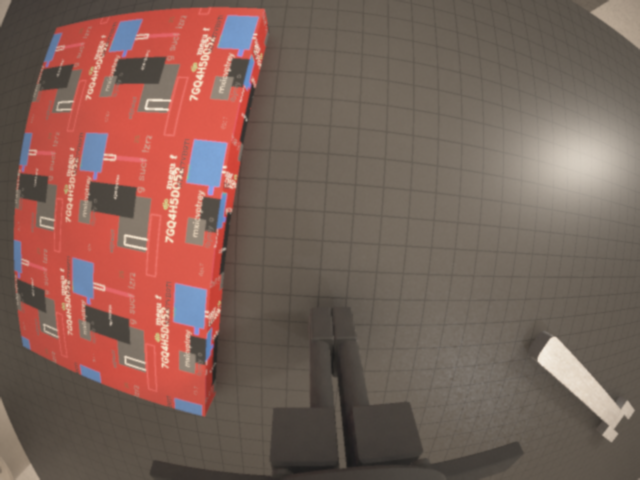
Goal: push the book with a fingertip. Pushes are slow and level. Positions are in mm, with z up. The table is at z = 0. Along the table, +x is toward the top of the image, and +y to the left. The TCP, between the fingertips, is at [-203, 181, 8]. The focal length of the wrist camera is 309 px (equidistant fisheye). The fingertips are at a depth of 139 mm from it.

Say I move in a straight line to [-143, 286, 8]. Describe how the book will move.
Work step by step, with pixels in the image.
The push goes from [330, 328] to [115, 202].
In the image, it goes mostly left.
The center of mass is at [105, 200].
The push's line passes through the center of mass.
Pushing left, through the center of mass, slides it with almost no turn.
Answer: It slides along with almost no turn.
